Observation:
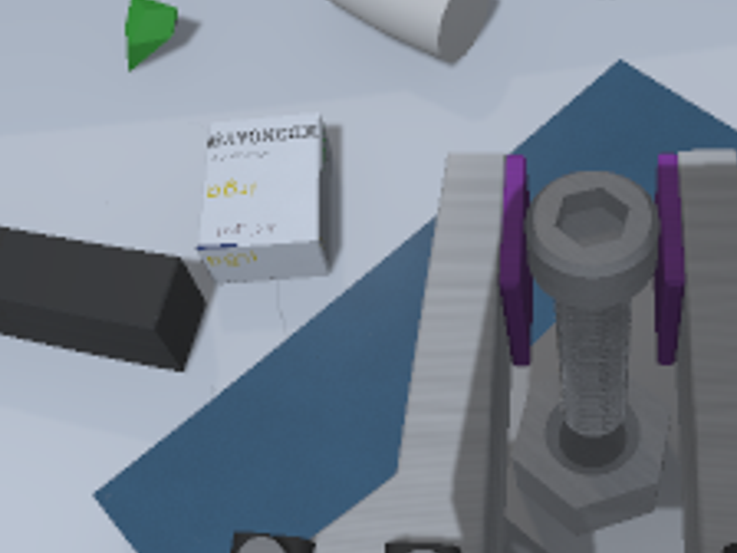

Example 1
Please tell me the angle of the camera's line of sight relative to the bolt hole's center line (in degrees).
23°

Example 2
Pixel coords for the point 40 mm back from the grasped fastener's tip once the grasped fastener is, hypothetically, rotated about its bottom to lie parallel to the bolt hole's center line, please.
(591, 273)

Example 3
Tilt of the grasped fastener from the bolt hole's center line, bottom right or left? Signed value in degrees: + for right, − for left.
0

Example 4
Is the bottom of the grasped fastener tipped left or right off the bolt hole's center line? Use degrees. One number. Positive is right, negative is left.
0

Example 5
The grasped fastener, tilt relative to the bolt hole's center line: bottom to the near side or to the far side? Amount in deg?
near side, 2°

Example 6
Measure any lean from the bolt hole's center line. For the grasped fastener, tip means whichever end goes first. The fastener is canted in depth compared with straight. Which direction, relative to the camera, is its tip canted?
Toward the camera

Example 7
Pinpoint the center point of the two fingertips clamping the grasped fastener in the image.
(592, 202)

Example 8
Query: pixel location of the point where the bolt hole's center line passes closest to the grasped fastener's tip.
(592, 427)

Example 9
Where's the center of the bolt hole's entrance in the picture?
(592, 432)

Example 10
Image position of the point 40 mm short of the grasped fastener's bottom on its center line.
(592, 262)

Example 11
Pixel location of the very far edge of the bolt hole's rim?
(592, 401)

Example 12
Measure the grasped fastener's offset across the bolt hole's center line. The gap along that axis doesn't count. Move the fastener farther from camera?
No

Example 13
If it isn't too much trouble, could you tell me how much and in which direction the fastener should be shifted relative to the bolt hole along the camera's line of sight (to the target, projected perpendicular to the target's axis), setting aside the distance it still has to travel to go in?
3 mm toward the camera

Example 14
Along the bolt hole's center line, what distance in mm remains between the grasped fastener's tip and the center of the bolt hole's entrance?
2 mm

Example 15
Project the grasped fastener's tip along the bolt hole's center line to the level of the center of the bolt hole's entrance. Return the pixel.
(593, 413)
